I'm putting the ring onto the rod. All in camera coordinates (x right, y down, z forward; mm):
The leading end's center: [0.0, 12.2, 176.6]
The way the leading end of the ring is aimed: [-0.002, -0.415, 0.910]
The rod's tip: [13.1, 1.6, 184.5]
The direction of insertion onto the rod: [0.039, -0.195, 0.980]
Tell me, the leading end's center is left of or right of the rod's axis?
Left
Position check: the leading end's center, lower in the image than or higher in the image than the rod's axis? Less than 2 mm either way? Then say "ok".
Lower
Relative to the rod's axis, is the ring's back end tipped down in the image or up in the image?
Down
